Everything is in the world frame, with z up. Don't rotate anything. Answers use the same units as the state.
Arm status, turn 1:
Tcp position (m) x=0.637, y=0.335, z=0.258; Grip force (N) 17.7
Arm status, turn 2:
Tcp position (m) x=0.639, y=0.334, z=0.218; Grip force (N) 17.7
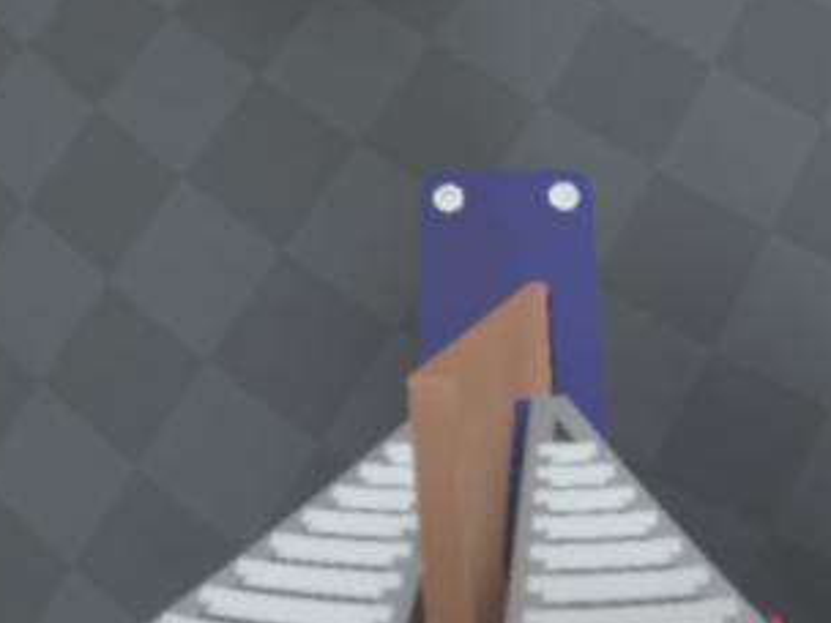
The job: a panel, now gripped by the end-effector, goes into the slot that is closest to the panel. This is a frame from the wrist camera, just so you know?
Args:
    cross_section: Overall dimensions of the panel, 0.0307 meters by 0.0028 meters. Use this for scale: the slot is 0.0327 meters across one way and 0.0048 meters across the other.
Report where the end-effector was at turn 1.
x=0.637, y=0.335, z=0.258
